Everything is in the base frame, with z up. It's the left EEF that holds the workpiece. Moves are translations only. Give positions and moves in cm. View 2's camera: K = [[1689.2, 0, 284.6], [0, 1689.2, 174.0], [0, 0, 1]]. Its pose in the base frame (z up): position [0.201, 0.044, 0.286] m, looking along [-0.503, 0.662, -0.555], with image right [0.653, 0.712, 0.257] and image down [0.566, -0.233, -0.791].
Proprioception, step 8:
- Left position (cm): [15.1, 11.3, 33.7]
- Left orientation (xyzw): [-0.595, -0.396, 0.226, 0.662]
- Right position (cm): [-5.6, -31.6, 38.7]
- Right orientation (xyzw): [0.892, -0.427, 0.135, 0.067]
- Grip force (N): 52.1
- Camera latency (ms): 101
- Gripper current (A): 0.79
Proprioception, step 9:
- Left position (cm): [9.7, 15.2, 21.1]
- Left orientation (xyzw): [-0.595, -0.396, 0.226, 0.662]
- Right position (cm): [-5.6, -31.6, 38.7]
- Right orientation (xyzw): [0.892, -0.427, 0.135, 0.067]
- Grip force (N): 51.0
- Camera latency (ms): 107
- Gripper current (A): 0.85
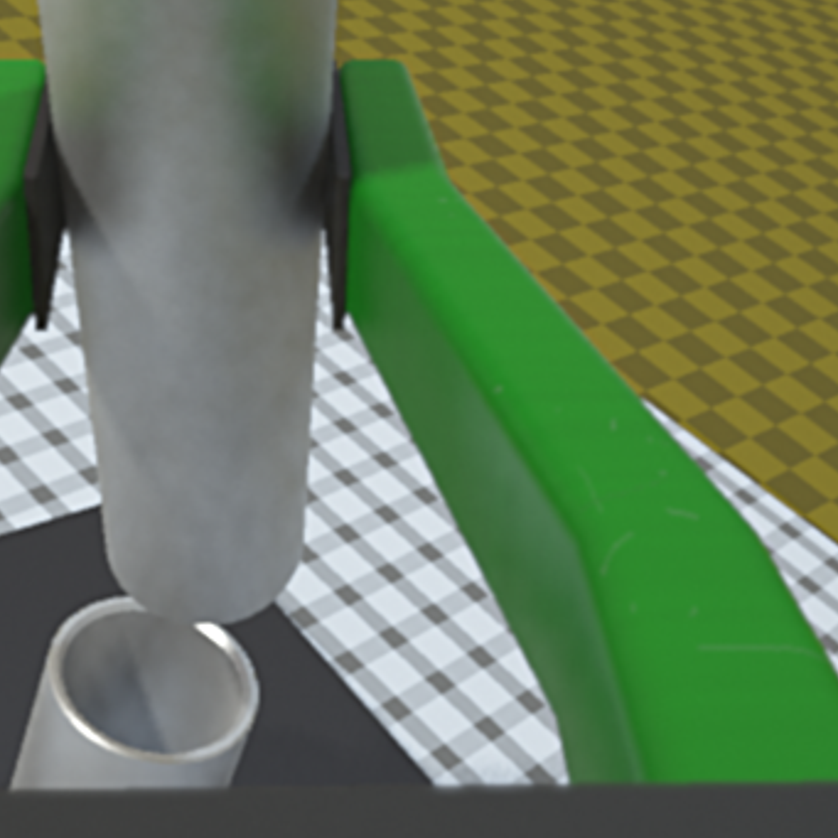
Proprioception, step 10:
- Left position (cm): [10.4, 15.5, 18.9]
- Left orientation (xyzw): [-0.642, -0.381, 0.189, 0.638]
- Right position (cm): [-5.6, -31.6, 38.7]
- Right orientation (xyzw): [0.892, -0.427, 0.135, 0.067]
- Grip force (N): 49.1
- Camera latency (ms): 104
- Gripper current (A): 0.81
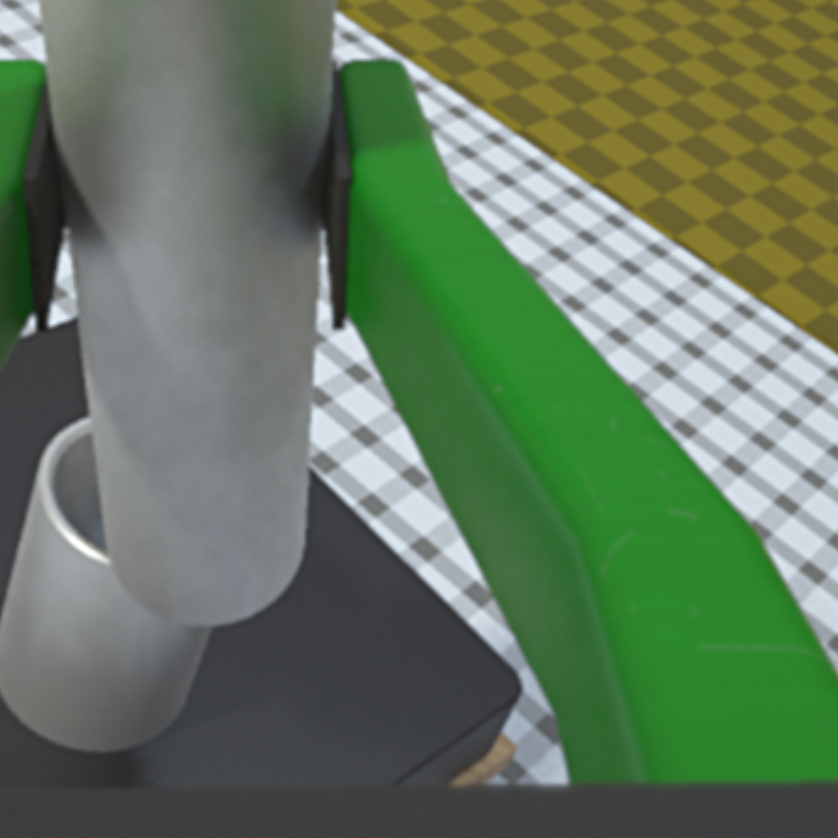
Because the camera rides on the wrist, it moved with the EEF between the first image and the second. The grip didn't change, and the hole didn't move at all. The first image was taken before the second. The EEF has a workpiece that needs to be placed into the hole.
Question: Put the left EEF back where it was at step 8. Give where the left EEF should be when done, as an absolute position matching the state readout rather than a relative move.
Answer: [15.1, 11.3, 33.7]
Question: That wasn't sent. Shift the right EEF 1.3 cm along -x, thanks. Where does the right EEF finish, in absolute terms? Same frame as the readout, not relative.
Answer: [-6.9, -31.6, 38.7]
